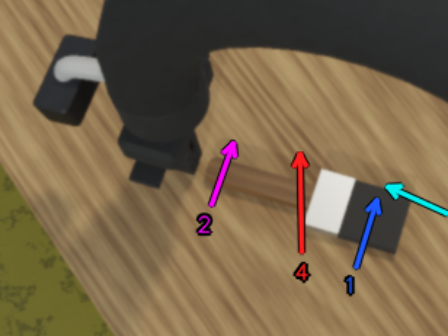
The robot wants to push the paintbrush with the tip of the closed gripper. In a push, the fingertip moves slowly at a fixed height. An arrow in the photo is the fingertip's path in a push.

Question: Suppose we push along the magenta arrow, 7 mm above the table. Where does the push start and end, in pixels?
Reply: From (211, 204) to (233, 143)

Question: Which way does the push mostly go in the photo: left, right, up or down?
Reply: up

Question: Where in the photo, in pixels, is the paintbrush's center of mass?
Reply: (321, 201)

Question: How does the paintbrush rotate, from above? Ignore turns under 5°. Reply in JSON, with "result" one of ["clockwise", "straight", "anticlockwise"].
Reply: {"result": "clockwise"}
